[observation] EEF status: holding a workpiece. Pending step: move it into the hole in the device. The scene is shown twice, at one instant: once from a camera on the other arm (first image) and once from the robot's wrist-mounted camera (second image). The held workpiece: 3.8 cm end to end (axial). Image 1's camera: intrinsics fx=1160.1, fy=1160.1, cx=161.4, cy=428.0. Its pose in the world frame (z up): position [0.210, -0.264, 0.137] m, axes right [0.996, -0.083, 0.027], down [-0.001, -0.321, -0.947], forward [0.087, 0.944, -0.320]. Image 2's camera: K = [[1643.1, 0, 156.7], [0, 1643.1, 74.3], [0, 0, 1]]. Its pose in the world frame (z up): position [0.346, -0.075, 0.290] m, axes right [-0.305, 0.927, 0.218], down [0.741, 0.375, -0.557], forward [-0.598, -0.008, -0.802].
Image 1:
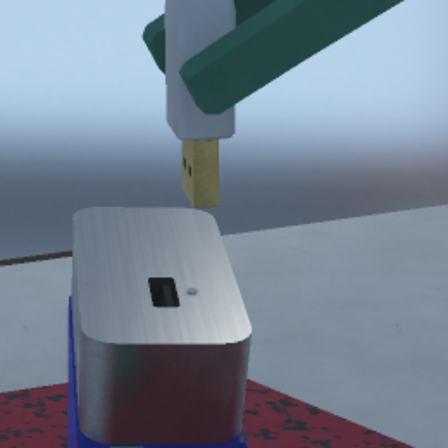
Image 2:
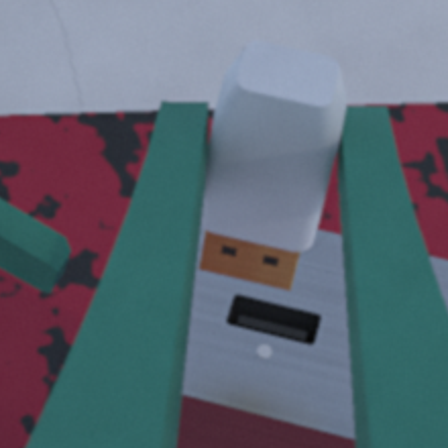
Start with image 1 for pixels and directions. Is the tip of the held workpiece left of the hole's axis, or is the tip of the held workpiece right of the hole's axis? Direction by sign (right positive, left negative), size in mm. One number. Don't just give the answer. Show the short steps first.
Tip at x=200, y=197, hole at x=163, y=292
Gap along the axis ≈ 20.1 mm
Pushed straight in, it lands at x=192, y=299
Its miss has a component of 29.3 px right
Scale that way ≈ 5.32 px/mm
Offset = 29.3 / 5.32 = 5.5 mm
Answer: 5.5
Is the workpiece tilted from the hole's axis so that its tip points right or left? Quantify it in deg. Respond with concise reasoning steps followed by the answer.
Tip at x=200, y=197
30 mm back along its center line: x=199, y=21
If it were straight, that would be at x=212, y=24
The difference has a component of 13.0 px left
At about 6.07 px/mm, that's 13.0 / 6.07 = 2.1 mm
Its rear end leans asin(2.1 / 30) = 4° that way, so its tip points right
Answer: Right, 4 degrees
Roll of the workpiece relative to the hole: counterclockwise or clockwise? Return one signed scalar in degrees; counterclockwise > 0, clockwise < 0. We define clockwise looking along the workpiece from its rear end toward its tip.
4
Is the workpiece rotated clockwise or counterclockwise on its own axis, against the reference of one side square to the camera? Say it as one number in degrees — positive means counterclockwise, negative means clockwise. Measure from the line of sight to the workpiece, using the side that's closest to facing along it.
11
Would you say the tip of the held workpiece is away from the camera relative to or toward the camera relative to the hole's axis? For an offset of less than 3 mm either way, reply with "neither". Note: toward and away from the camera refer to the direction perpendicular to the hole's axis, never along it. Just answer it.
neither
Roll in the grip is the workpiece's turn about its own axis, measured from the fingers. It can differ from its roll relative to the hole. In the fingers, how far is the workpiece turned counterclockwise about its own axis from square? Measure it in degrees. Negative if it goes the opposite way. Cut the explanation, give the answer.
-9
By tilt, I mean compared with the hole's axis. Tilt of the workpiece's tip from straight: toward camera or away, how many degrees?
Toward, 4°
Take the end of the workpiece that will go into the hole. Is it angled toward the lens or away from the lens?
Toward the lens
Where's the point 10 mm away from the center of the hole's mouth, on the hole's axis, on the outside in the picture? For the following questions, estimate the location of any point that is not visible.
x=166, y=243
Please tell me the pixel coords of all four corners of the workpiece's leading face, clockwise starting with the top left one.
x=181, y=188, x=206, y=187, x=219, y=207, x=193, y=208
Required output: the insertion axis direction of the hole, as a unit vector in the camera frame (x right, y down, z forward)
[-0.05, 0.84, 0.54]
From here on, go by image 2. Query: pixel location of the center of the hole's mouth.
x=273, y=319
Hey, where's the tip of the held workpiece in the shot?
x=247, y=267
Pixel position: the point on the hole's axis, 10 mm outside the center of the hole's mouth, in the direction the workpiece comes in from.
x=276, y=281
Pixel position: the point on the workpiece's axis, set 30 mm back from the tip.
x=279, y=118
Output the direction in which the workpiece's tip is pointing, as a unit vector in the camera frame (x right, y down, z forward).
[-0.08, 0.65, 0.75]
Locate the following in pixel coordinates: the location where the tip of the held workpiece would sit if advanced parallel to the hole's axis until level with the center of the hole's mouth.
x=243, y=345
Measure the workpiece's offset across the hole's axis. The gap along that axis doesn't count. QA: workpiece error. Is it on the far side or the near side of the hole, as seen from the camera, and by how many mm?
Near side, 4.5 mm
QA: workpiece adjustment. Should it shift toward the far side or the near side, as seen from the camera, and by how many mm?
Far side, 4.5 mm
